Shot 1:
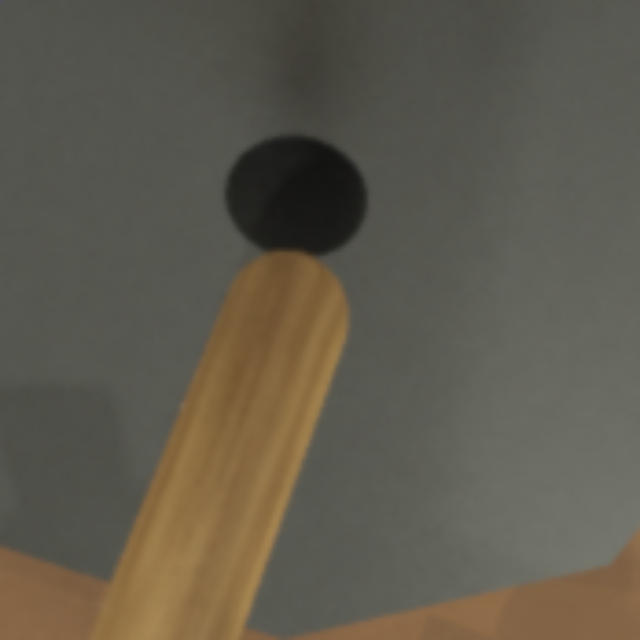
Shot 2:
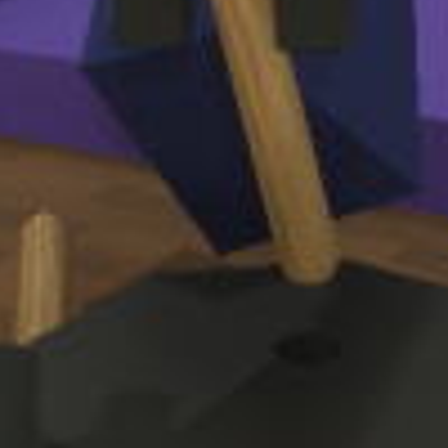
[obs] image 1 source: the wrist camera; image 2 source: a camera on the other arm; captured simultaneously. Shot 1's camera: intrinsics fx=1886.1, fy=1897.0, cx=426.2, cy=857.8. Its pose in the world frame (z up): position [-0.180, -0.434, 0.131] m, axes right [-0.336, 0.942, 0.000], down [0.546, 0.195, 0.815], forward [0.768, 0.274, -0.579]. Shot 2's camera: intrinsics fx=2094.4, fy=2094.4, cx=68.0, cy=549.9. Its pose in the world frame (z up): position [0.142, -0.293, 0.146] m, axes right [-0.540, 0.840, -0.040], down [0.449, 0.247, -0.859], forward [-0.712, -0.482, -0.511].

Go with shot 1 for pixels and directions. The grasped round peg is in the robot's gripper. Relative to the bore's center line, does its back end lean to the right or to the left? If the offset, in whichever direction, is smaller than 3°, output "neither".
left

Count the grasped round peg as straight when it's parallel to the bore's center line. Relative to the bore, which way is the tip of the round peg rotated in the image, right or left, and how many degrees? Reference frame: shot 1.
Right, 13 degrees
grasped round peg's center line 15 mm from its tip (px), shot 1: (239, 441)
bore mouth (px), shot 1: (296, 199)
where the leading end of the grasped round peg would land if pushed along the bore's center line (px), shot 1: (307, 183)
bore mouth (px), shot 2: (306, 348)
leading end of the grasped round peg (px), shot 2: (315, 281)
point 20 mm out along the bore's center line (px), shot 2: (309, 215)
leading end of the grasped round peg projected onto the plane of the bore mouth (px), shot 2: (314, 345)

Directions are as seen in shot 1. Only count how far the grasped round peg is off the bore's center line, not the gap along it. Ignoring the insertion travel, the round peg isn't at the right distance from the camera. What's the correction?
Move it farther from the camera.

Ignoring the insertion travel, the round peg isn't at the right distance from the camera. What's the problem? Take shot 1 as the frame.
It's too close to the camera.
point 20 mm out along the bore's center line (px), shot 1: (283, 393)
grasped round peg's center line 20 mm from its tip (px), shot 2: (282, 152)
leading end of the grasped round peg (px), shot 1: (302, 273)
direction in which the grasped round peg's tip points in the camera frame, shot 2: [0.29, 0.80, 0.52]

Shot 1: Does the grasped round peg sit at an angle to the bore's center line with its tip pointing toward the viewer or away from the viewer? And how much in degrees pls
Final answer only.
7° toward
